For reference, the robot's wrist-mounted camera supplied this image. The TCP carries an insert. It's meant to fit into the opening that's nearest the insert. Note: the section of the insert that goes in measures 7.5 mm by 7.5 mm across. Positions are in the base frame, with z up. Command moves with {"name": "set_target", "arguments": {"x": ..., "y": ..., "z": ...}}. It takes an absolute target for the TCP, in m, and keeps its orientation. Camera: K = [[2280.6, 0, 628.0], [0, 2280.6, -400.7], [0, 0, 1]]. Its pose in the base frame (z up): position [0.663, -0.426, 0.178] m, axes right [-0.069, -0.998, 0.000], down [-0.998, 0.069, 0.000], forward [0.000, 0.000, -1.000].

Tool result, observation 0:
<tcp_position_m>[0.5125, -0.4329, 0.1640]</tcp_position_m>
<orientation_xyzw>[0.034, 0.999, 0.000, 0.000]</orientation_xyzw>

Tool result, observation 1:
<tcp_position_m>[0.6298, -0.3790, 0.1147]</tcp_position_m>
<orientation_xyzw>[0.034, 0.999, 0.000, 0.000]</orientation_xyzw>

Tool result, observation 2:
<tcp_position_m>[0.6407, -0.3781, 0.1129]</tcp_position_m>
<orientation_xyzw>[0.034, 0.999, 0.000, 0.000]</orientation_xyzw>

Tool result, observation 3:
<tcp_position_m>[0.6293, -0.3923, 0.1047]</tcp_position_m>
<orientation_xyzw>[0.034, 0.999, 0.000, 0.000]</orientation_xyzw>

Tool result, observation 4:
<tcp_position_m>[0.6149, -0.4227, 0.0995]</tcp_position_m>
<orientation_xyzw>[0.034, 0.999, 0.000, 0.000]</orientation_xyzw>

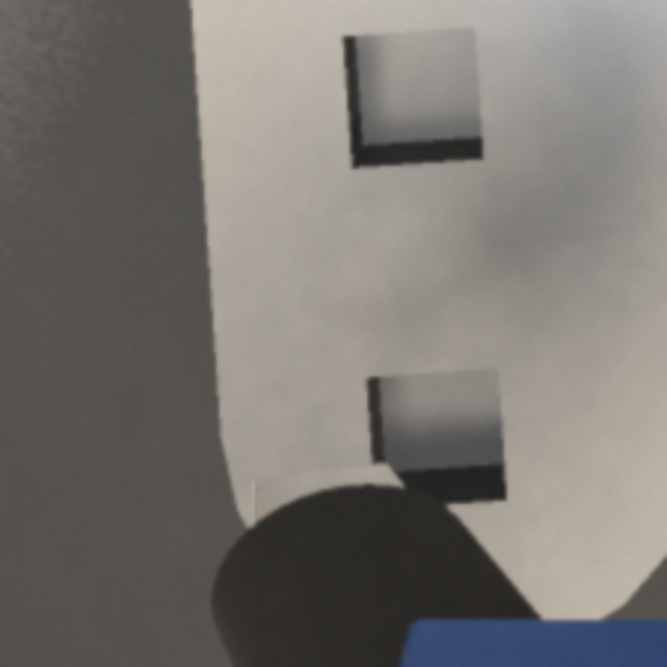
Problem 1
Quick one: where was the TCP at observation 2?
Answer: [0.6407, -0.3781, 0.1129]
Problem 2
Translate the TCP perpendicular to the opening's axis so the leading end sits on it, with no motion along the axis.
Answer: {"name": "set_target", "arguments": {"x": 0.6129, "y": -0.4274, "z": 0.0995}}
